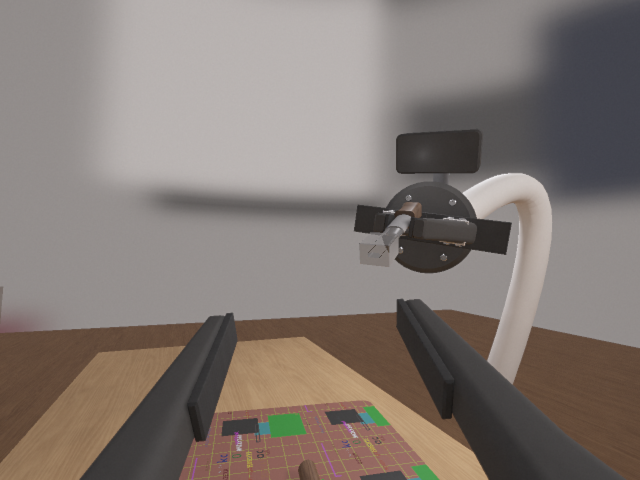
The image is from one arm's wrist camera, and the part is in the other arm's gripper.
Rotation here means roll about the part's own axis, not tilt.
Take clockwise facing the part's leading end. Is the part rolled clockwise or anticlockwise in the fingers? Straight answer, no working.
Anticlockwise
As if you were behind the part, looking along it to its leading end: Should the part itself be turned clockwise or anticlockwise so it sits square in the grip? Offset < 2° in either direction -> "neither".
Anticlockwise
